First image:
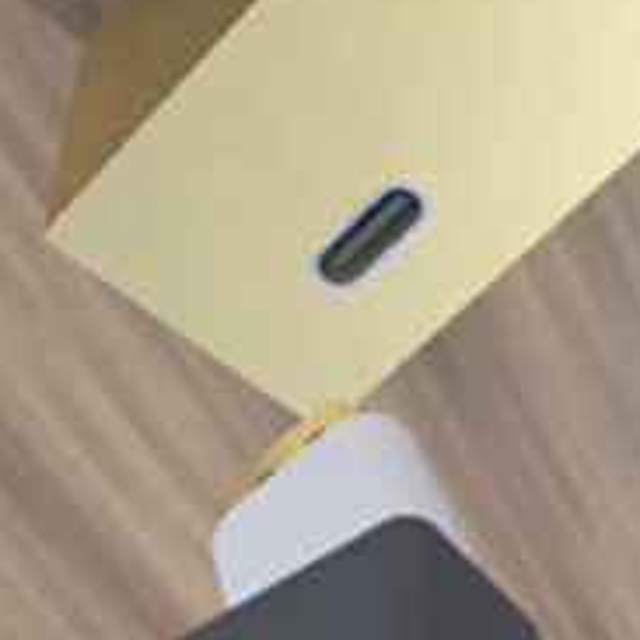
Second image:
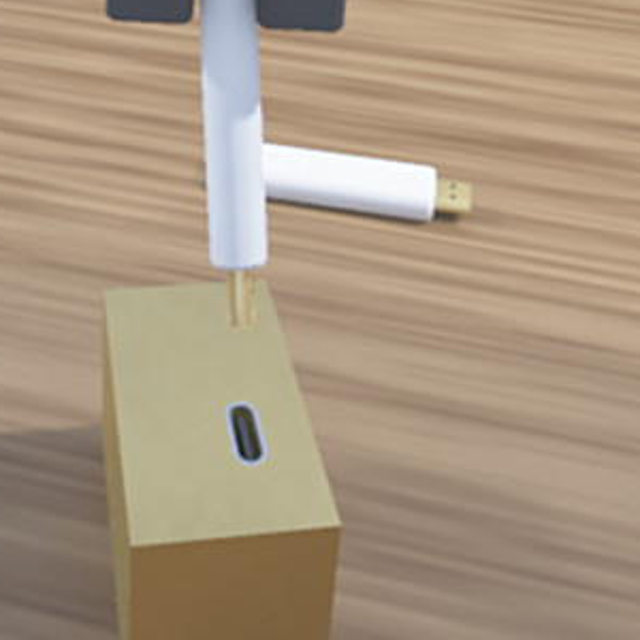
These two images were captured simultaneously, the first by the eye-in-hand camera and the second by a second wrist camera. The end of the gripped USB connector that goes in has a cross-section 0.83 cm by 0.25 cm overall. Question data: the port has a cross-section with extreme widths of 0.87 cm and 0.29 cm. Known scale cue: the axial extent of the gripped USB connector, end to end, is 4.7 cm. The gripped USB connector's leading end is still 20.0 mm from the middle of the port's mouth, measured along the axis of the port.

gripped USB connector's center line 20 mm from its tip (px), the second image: (234,133)
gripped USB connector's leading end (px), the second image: (242,315)
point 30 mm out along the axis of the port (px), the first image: (365,552)
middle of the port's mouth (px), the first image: (369,237)
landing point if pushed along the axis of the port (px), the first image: (307,252)

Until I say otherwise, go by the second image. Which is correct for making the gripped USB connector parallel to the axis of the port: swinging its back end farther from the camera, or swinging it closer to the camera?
closer

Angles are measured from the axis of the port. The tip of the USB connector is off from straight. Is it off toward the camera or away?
toward
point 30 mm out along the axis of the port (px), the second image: (259,217)
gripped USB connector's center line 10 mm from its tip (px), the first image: (325,525)

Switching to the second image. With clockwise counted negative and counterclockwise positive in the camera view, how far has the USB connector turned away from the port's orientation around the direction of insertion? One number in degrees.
-11°

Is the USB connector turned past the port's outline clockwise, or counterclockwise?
clockwise

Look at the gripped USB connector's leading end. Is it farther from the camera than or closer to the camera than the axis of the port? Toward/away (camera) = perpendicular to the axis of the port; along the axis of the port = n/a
closer

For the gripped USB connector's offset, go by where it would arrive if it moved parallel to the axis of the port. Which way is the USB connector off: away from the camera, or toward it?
toward

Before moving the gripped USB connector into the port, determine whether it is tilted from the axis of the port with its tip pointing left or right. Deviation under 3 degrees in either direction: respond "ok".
right

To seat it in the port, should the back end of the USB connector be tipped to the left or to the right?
right
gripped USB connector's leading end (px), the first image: (296,450)
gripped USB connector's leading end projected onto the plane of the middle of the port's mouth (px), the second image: (233,458)
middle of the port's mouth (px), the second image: (245,432)

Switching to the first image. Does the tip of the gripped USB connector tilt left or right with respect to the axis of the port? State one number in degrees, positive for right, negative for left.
-10

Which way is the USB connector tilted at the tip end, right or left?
Left

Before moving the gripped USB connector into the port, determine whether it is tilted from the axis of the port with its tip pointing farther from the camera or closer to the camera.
farther

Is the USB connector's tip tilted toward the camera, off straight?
No.
